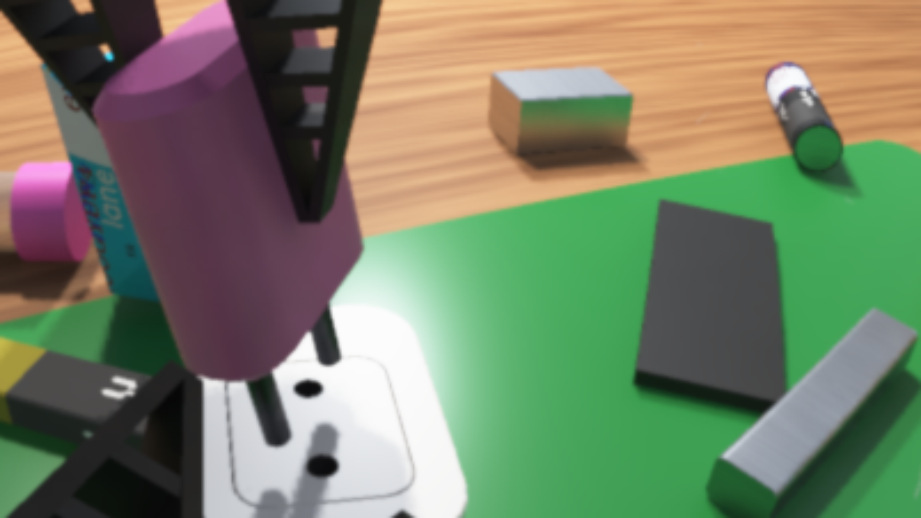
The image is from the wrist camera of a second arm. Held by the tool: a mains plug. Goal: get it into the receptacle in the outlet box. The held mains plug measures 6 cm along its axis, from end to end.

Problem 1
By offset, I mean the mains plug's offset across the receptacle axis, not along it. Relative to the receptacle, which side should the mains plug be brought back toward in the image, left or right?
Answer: Right
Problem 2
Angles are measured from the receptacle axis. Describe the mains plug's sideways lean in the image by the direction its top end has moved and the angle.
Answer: Left, 10.9°
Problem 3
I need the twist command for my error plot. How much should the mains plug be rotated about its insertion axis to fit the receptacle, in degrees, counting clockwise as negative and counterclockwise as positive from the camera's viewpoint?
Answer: 32.2°
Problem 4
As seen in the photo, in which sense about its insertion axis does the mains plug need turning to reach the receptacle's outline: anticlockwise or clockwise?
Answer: anticlockwise
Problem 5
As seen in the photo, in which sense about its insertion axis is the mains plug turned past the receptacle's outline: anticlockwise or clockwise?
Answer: clockwise
